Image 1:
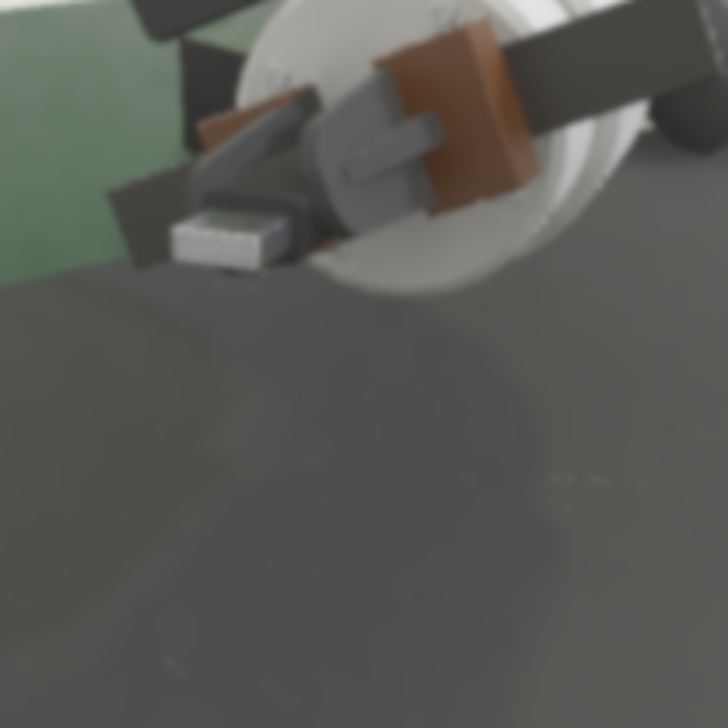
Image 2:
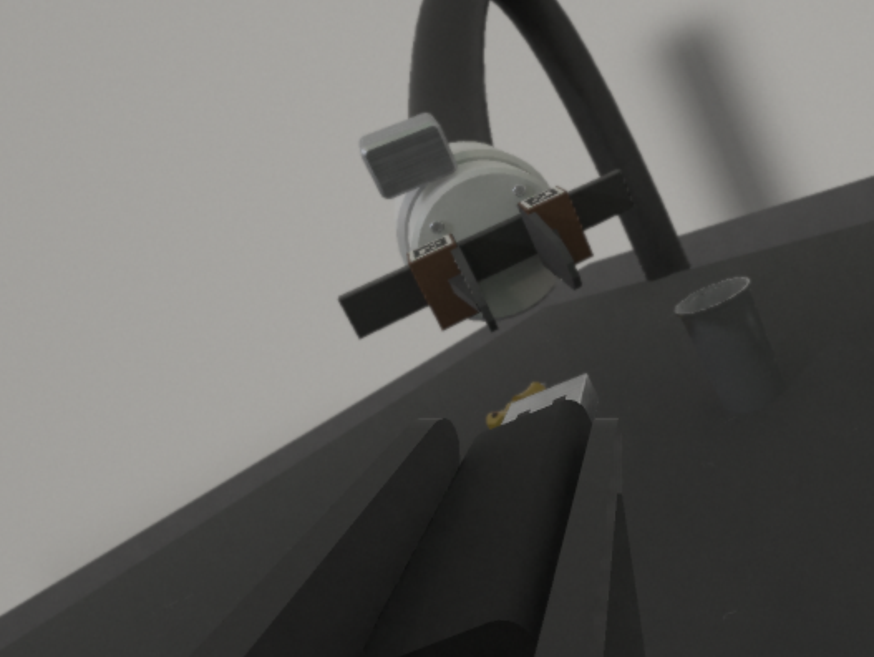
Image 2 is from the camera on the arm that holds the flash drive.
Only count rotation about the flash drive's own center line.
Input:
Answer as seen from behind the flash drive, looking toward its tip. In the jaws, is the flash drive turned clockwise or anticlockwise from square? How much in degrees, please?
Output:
23° anticlockwise
